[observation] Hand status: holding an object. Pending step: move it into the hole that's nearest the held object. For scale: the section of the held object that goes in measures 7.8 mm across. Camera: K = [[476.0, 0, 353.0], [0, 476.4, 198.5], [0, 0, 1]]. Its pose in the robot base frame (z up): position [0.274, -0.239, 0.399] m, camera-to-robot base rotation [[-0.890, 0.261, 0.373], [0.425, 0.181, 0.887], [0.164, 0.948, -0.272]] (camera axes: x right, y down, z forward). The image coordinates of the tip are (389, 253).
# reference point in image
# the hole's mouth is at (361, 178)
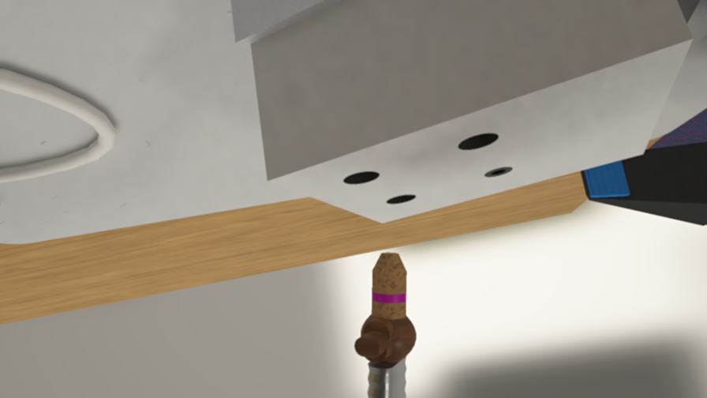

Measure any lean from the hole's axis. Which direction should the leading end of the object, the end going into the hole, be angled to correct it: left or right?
left

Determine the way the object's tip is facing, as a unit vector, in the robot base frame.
[-0.28, -0.17, -0.95]

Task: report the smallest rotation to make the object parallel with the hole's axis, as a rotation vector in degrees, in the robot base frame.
[10, -16, 0]

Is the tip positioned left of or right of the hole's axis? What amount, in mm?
3 mm right

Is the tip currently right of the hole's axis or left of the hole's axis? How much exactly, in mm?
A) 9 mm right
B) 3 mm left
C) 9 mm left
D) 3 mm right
D

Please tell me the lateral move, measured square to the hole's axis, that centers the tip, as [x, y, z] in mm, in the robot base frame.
[2.9, -1.6, 0.0]

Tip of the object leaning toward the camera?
Yes

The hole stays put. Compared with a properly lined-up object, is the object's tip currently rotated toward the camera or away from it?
The tip is rotated 15° toward the camera.

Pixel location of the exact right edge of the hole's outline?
(379, 174)

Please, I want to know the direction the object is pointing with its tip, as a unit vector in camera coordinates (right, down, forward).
[0.02, -1.00, 0.00]

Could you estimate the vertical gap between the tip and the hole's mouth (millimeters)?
19

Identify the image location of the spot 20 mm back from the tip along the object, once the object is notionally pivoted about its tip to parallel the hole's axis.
(407, 345)

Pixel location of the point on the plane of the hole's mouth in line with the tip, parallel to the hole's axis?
(375, 176)
